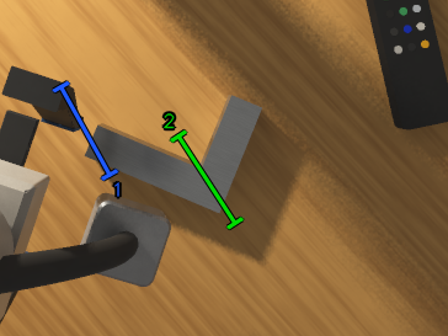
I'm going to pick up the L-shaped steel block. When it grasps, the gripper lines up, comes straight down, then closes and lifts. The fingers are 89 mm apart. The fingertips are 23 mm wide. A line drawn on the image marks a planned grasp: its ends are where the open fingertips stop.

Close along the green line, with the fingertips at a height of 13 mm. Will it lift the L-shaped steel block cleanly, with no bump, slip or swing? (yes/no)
yes
